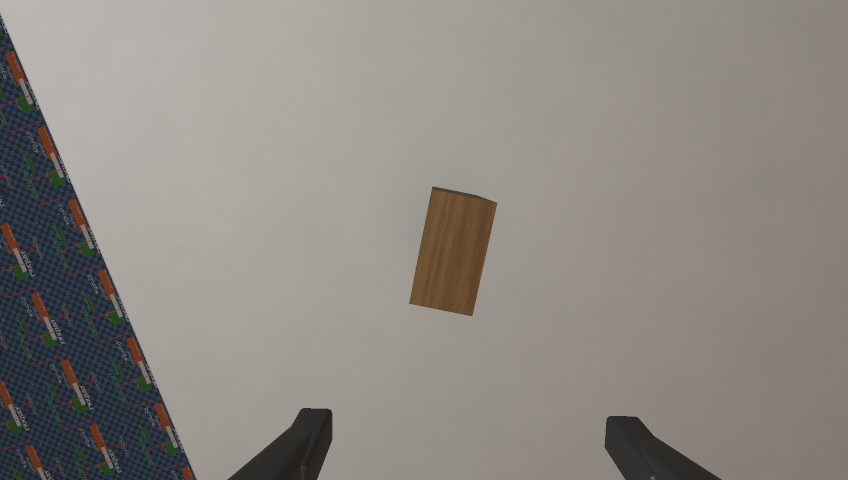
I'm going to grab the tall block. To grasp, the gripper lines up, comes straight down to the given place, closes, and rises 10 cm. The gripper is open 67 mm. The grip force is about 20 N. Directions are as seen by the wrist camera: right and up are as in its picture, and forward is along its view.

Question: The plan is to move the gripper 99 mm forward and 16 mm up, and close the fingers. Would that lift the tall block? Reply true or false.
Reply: false

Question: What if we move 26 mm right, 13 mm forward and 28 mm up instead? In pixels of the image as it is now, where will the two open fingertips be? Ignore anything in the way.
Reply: [436, 305] and [683, 310]

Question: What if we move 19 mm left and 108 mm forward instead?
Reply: [334, 337] and [477, 341]
